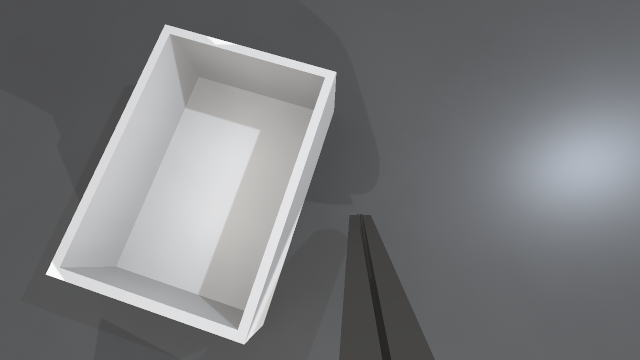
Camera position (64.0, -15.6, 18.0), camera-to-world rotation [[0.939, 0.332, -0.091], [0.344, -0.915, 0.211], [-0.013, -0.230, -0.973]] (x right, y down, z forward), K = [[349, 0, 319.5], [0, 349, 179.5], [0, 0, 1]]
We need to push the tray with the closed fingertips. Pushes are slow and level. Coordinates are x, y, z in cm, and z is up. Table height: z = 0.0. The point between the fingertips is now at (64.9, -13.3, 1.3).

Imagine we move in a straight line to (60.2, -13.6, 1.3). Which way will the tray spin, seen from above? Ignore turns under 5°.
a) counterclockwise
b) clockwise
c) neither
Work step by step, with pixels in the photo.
The push goes from (359, 222) to (266, 195).
In the photo, it goes mostly left.
The center of mass is at (218, 180).
The push's line passes through the center of mass.
Pushing left, through the center of mass, slides it with almost no turn.
Answer: c
